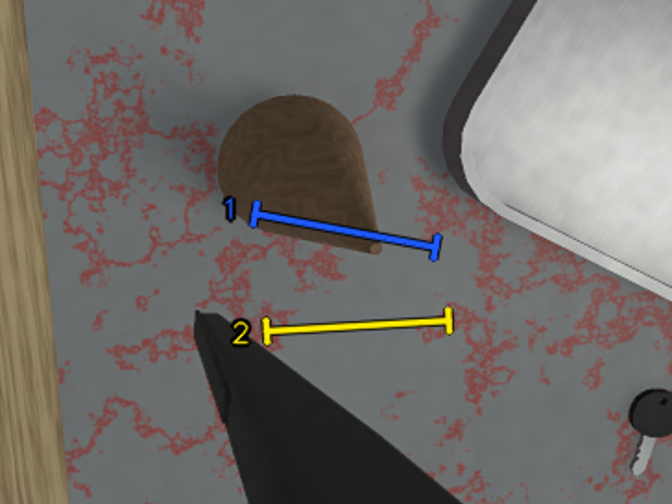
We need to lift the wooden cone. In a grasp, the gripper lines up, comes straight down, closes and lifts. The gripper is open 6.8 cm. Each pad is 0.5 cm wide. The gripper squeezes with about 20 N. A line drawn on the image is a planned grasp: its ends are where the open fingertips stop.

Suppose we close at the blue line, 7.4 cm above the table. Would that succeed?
Yes.
